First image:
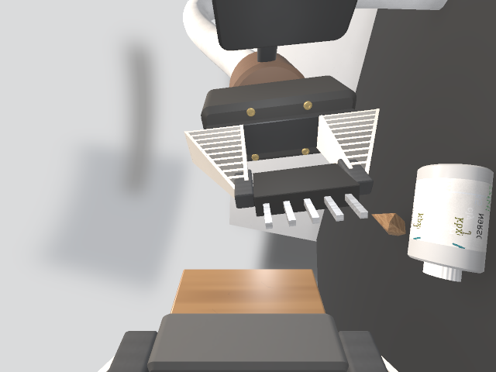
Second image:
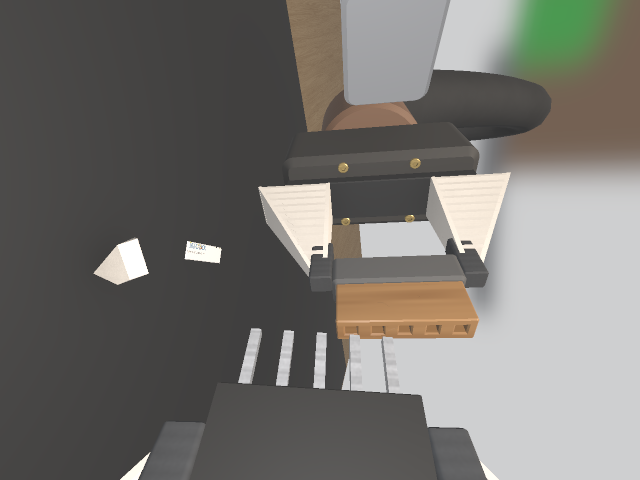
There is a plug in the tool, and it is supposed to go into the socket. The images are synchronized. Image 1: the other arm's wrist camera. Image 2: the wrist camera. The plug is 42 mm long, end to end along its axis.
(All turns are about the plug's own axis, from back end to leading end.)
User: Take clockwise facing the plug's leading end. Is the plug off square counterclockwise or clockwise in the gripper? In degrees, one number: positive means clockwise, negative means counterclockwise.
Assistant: -1

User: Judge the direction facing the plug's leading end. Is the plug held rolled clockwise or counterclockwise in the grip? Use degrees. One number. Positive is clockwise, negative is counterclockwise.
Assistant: -1
